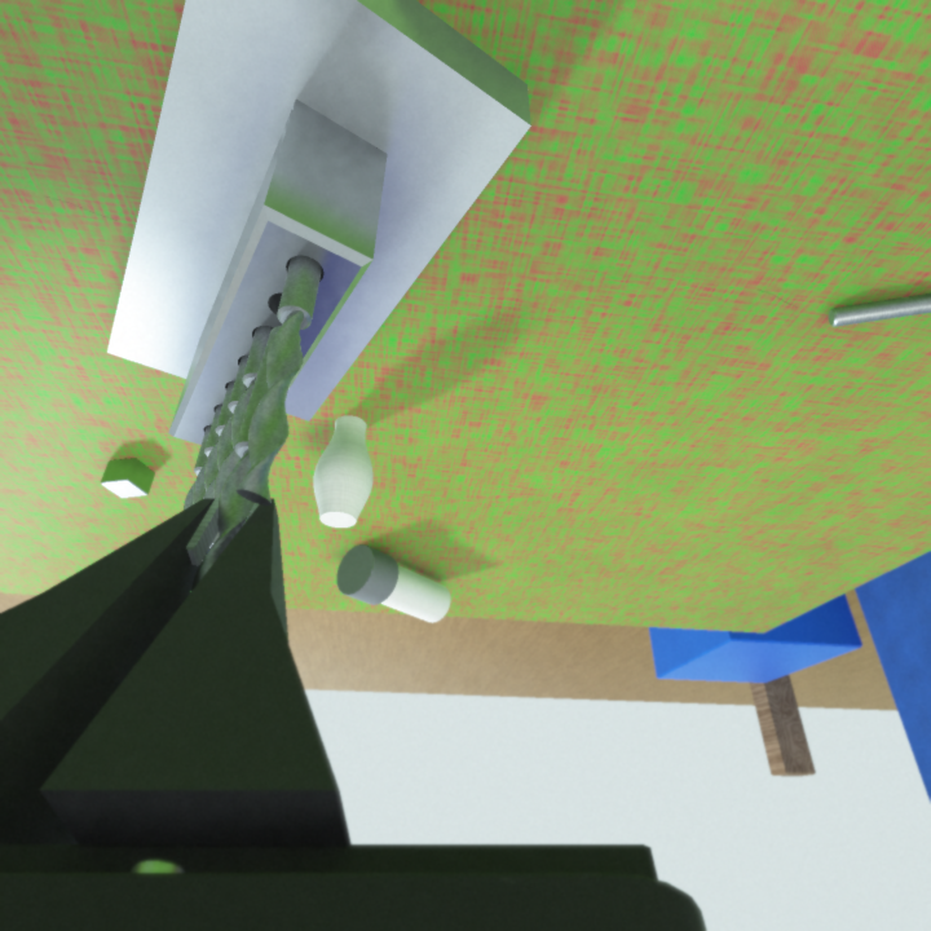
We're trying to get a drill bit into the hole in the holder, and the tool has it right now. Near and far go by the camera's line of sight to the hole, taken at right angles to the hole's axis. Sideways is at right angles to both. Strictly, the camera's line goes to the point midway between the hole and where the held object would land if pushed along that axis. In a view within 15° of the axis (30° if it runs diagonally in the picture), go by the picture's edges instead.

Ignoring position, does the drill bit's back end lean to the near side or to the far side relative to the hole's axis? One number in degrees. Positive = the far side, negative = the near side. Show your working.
If it were straight, the drill bit would be seen about 48° from end-on
It's seen about 45° from end-on
Its back end leans 48 - 45 = 3° to the near side, so its leading end points to the far side
Answer: -3

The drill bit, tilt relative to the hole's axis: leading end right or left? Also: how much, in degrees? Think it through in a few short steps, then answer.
Leading end at (286, 335)
50 mm back along its center line: (236, 509)
If it were straight, that would be at (244, 517)
The difference has a component of 9.8 px left
At about 5.33 px/mm, that's 9.8 / 5.33 = 1.8 mm
Its back end leans asin(1.8 / 50) = 2° that way, so its leading end points right
Answer: Right, 2°

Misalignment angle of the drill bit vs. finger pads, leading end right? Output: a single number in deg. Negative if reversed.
+1

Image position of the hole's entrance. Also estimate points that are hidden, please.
(285, 306)

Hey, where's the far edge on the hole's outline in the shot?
(283, 317)

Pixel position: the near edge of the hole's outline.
(288, 294)

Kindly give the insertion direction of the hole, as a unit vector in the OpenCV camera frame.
[0.01, -0.85, 0.53]

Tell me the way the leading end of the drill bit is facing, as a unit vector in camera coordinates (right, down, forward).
[0.02, -0.81, 0.58]

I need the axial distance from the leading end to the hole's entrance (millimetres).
8.7 mm

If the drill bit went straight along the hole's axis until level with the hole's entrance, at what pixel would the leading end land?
(291, 310)

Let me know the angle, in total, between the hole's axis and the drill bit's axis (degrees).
4°
